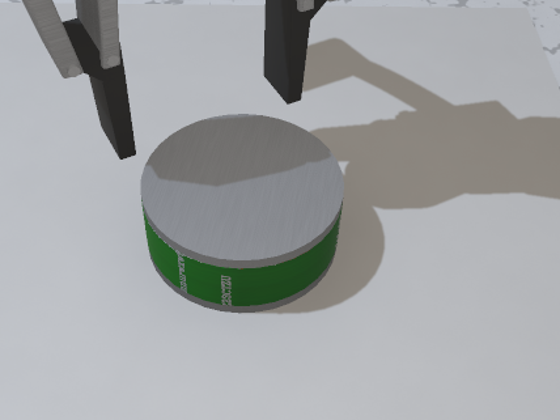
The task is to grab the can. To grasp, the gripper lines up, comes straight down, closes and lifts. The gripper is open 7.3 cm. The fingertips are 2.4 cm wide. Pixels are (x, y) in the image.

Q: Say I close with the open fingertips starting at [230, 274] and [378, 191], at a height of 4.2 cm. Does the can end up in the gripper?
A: No.
